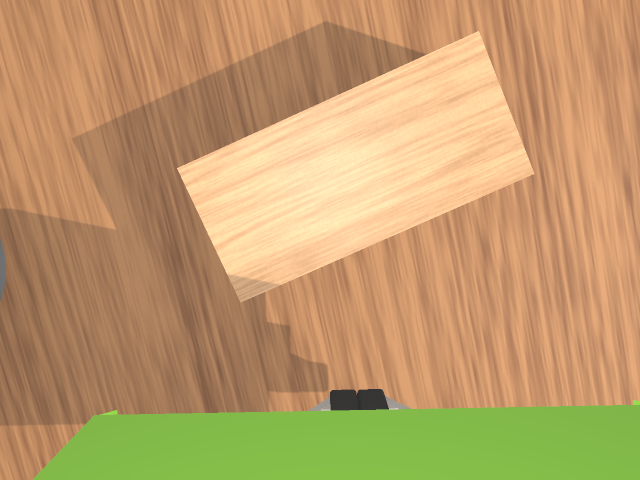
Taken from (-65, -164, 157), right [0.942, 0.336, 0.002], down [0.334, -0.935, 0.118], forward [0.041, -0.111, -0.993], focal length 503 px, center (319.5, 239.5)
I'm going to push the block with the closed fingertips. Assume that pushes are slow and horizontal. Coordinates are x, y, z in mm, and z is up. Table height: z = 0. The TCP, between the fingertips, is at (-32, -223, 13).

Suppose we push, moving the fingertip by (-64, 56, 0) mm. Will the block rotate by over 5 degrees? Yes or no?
Yes
